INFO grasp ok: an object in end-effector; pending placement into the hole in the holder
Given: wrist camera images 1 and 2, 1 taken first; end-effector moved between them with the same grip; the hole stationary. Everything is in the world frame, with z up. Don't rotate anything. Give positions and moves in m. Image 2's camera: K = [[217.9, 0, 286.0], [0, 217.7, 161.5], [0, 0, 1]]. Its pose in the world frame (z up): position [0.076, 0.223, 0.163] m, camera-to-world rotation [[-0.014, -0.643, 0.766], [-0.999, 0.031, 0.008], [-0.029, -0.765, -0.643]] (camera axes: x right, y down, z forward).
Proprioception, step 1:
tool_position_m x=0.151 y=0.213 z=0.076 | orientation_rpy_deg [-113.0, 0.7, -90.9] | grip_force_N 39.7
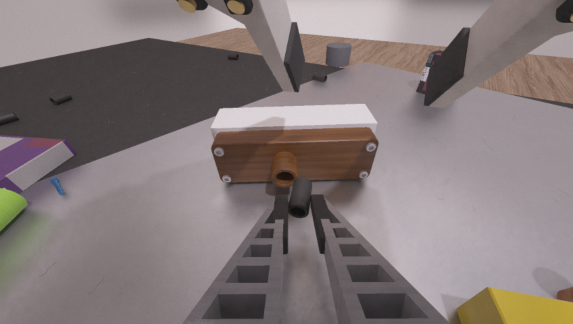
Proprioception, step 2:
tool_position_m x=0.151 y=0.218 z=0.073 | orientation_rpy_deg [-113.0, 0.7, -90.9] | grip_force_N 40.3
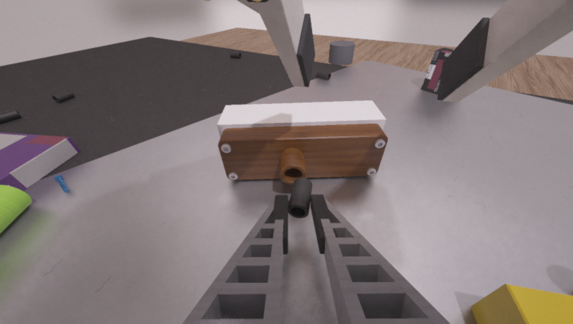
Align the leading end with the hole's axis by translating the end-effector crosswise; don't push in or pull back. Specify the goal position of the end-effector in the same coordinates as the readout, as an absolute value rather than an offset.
x=0.151 y=0.223 z=0.069
